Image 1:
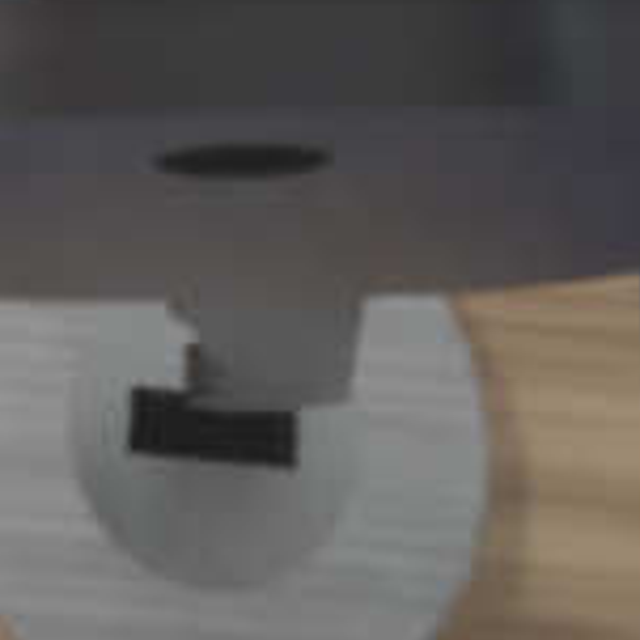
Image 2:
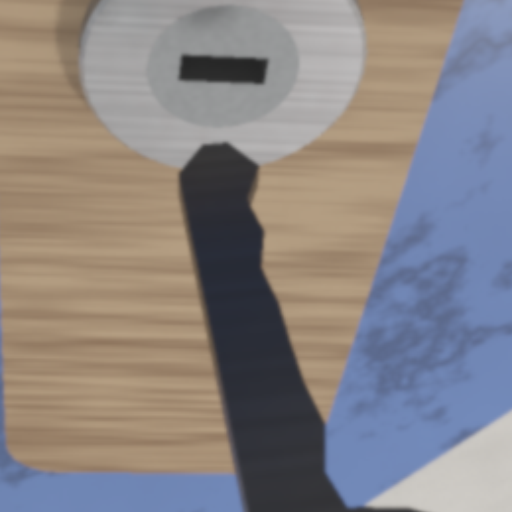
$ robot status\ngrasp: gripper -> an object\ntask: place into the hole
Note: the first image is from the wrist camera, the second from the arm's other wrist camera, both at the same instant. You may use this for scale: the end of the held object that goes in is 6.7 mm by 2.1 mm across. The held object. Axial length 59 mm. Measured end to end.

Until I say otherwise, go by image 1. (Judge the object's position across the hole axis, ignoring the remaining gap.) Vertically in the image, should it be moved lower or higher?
Lower
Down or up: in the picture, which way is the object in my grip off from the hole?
up
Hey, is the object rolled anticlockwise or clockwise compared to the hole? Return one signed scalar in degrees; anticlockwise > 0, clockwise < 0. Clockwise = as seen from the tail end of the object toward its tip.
5
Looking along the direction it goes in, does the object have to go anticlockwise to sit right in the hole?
No
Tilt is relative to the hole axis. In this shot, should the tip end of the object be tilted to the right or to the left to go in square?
It should be tilted to the left.
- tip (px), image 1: [261, 382]
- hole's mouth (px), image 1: [212, 427]
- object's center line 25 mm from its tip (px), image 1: [253, 287]
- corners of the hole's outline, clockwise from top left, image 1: [129, 384], [297, 400], [297, 470], [127, 454]
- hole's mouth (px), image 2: [223, 69]
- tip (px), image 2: [214, 153]
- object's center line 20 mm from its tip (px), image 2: [262, 352]
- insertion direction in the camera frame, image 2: [-0.05, -0.77, 0.64]
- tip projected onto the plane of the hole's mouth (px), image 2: [207, 76]
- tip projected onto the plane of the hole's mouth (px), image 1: [241, 408]
